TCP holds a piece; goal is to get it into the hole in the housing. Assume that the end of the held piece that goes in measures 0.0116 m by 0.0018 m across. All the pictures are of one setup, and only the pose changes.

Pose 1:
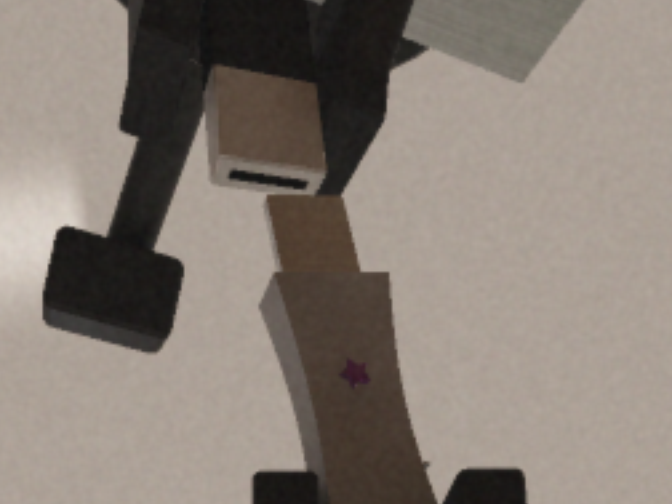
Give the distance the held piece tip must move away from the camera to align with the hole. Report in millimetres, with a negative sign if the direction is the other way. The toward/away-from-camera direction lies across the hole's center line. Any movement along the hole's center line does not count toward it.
+0.9

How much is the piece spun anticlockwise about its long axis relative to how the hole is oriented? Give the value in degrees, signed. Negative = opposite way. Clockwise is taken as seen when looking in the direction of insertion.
+2.4

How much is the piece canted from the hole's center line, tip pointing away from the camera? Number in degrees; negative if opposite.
-0.6

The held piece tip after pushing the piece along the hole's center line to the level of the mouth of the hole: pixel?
(299, 171)

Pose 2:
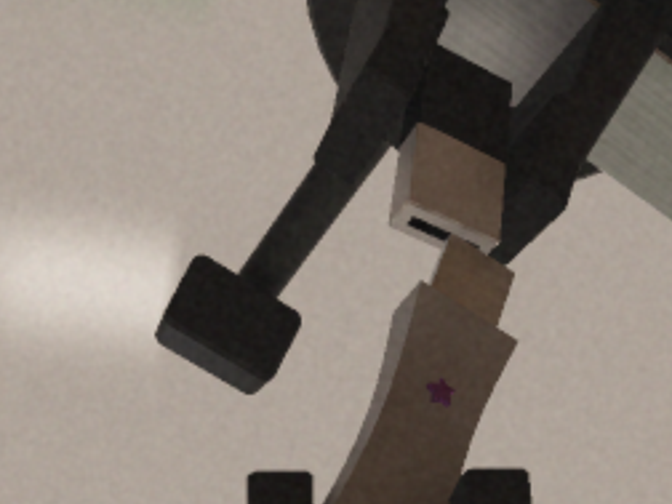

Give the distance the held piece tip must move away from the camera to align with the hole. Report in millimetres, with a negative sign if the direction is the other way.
-1.9

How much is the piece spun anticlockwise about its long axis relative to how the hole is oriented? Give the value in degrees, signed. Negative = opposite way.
+1.6

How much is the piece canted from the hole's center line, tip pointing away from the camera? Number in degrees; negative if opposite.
+6.9

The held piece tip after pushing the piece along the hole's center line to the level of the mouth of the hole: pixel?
(481, 245)

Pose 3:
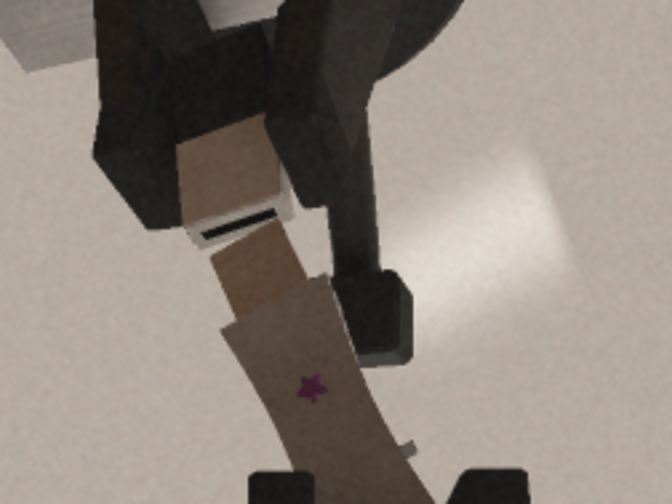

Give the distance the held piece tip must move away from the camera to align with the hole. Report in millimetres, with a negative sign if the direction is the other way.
+1.4

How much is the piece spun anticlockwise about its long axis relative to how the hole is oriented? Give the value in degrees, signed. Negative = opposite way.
-1.3

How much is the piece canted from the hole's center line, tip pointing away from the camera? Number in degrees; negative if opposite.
+3.5

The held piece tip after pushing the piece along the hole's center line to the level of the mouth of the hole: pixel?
(242, 217)

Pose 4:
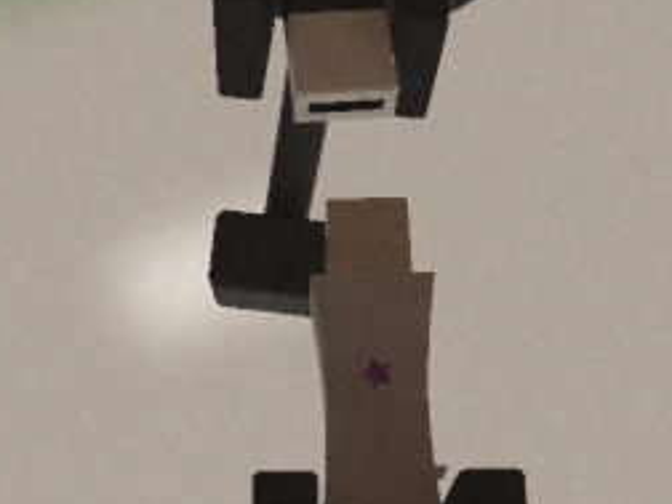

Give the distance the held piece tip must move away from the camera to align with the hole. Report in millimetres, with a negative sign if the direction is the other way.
+5.6

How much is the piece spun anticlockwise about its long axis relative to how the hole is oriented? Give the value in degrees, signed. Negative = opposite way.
+2.0

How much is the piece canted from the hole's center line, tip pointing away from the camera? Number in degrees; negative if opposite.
+1.3

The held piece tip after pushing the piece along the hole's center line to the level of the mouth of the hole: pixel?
(348, 76)

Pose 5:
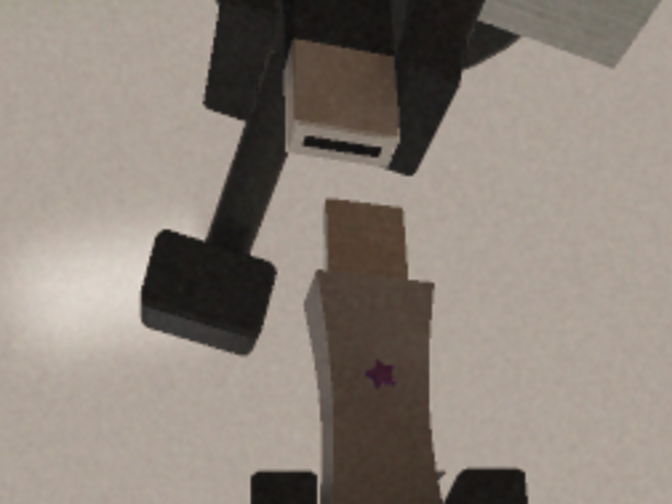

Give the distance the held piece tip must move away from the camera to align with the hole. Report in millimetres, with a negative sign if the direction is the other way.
-0.6

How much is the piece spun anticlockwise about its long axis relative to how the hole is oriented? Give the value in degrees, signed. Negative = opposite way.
+1.2

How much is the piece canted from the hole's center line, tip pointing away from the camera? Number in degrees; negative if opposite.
-0.1

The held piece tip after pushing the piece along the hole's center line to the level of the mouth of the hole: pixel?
(359, 147)

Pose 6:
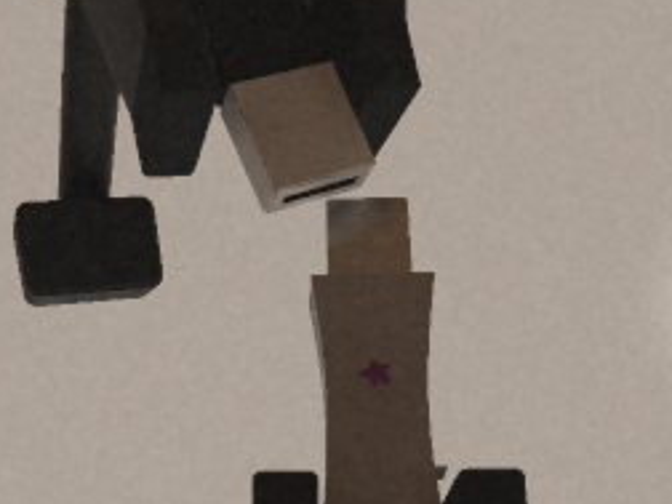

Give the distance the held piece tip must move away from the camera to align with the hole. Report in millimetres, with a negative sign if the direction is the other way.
-5.6

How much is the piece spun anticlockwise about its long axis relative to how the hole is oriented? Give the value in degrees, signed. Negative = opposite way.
+14.8

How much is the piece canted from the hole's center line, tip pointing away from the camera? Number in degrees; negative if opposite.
+21.6

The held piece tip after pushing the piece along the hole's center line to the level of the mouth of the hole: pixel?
(359, 186)
